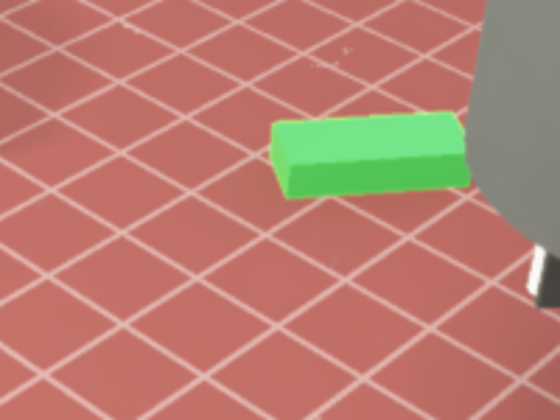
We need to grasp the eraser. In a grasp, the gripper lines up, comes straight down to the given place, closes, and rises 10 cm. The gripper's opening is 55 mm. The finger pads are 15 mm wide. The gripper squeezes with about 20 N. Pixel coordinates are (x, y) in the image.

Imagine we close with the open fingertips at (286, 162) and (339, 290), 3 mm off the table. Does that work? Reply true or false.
false
